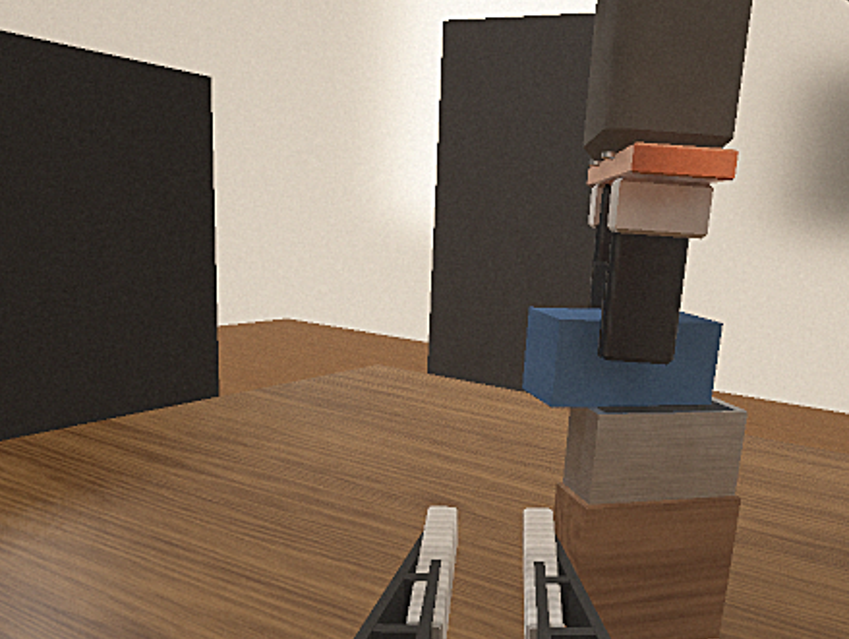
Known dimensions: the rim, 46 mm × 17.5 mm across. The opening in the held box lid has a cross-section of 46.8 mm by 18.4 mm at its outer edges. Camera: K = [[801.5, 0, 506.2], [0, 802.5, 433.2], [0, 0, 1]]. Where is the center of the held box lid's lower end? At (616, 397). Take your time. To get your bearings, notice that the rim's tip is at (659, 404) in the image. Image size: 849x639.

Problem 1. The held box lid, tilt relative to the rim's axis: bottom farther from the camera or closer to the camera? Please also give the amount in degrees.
farther, 1 degree

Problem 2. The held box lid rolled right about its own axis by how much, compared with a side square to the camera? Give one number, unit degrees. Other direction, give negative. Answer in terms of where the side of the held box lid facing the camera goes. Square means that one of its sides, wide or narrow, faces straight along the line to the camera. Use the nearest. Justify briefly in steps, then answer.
Across its bottom, its midline runs from (536, 398) to (690, 396)
Square to the camera, that would run from (530, 387) to (704, 407)
So it's rolled about 29° right
Answer: 29

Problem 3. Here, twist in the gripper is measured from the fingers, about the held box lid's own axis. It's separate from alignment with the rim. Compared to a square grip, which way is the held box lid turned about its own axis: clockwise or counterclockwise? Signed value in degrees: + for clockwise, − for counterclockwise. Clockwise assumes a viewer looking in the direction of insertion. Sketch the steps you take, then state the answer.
Across its bottom, its midline runs from (536, 398) to (690, 396)
Square in the fingers, that would run from (529, 390) to (702, 403)
So it's rolled about 21° counterclockwise
Answer: -21

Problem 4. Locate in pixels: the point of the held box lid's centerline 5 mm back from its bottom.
(618, 379)

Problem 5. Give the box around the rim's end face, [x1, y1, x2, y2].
[570, 396, 747, 414]

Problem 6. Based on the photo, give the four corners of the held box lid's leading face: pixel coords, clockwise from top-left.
(522, 389), (671, 387), (710, 405), (551, 408)

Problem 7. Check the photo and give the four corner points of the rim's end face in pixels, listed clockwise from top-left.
(570, 398), (712, 396), (747, 411), (598, 414)

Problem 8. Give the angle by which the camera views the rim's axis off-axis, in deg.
78 degrees

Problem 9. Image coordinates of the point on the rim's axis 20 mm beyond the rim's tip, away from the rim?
(668, 333)

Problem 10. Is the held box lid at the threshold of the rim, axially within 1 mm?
yes

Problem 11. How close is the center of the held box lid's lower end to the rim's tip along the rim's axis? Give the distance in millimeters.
0.3 mm

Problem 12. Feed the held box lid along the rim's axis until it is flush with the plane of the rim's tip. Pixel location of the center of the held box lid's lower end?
(616, 398)

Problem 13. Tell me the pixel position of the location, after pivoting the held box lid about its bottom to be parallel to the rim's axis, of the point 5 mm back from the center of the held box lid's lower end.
(618, 379)

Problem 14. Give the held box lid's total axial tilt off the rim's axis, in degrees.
1 degree
